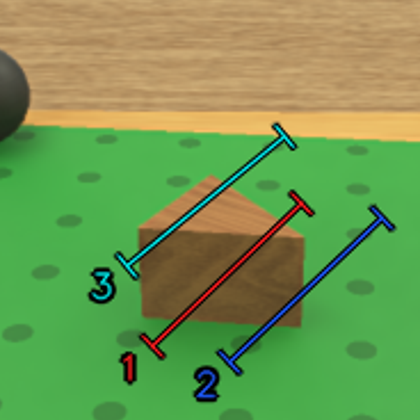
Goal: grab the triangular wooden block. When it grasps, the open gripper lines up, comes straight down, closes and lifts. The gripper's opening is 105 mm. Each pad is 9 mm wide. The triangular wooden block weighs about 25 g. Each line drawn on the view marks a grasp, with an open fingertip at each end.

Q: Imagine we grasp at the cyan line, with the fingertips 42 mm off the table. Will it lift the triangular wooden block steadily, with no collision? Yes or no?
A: No
